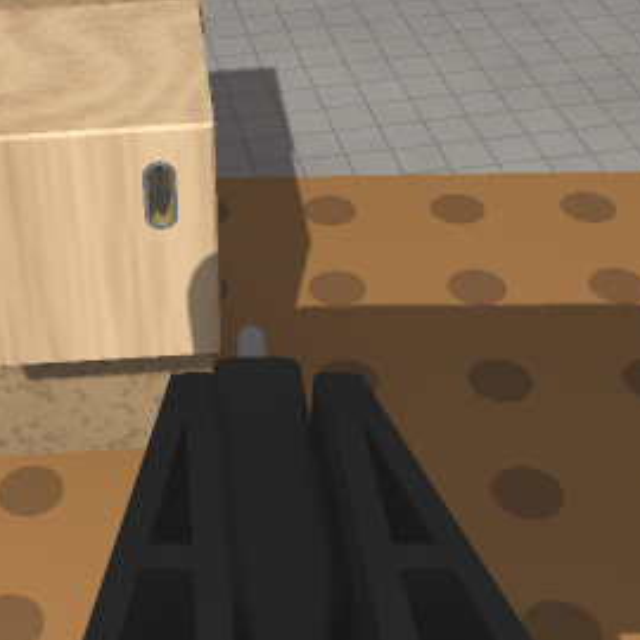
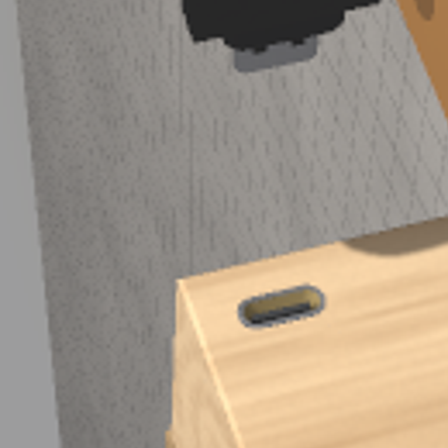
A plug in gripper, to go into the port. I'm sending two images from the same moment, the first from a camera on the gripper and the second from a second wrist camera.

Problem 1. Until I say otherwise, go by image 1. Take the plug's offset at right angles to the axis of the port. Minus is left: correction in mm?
-8 mm

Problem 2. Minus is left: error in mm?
8 mm

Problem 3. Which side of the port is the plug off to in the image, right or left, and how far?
Right, 8 mm

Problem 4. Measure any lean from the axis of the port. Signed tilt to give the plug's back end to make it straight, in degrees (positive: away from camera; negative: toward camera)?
+4°

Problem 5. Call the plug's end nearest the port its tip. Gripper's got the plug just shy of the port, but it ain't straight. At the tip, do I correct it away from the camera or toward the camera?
Toward
